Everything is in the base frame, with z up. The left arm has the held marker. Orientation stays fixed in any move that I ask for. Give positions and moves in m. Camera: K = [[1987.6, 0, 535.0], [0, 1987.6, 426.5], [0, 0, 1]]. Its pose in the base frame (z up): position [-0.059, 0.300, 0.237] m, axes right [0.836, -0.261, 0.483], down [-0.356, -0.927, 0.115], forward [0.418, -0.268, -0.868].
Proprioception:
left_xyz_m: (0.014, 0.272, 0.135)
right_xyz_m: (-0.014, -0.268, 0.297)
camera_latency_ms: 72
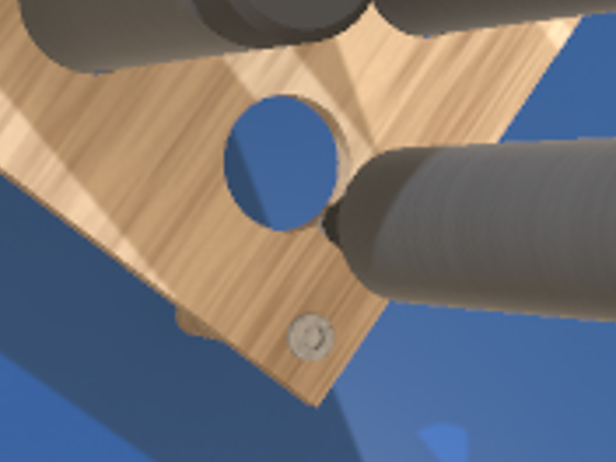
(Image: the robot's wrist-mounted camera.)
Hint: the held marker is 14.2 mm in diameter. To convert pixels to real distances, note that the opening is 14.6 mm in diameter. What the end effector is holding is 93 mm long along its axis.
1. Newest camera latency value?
72 ms
